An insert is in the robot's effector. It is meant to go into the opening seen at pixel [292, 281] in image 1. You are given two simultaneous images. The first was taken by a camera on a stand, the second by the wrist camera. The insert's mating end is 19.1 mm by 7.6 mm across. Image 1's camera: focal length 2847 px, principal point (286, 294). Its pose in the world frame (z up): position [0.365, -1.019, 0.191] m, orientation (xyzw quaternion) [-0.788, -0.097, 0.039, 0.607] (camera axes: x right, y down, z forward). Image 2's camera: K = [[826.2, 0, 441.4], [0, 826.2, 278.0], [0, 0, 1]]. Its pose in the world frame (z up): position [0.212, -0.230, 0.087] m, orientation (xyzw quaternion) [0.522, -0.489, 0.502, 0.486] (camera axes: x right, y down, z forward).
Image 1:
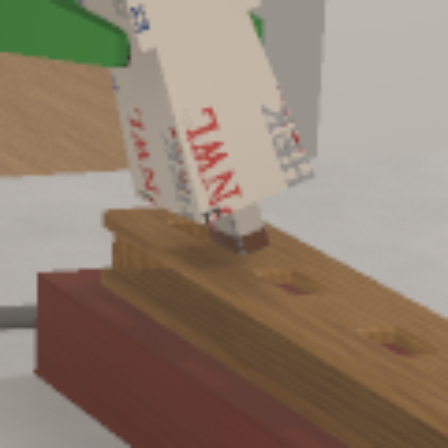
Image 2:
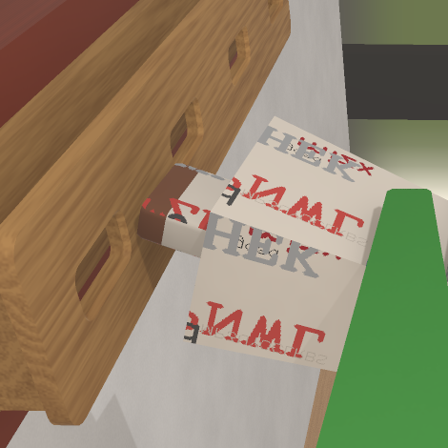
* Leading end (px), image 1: (241, 243)
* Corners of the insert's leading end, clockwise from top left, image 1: (212, 243), (238, 231), (271, 244), (244, 256)
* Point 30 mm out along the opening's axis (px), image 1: (300, 151)
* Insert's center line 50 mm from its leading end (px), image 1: (180, 44)
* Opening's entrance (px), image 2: (187, 135)
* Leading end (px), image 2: (157, 197)
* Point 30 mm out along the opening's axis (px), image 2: (324, 137)
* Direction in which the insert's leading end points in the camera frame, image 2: [-0.94, -0.32, -0.11]
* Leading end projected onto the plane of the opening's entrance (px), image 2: (147, 197)
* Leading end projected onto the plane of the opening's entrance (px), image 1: (240, 251)

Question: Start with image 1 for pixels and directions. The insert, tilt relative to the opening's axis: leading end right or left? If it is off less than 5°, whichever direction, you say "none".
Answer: Right

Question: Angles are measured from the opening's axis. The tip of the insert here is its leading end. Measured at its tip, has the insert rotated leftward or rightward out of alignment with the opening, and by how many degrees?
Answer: Rightward, 19°

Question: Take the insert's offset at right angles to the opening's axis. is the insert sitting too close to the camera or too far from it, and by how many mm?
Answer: too far from the camera, 24 mm

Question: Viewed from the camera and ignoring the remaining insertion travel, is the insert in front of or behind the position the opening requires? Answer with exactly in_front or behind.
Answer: behind

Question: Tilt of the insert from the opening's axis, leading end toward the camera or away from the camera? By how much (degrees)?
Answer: Away, 5°

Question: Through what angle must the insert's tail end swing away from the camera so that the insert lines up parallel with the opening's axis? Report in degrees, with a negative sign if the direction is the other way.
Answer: 5

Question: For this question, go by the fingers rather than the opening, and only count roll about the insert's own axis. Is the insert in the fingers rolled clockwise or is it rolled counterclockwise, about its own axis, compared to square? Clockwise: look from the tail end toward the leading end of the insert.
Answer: Clockwise

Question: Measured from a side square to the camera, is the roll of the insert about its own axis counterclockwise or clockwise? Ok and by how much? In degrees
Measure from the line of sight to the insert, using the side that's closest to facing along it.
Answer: Counterclockwise, 21°

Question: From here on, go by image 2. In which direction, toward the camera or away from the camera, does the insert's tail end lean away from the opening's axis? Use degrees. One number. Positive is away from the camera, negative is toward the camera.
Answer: 5

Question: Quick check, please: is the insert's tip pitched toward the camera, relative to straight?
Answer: Yes
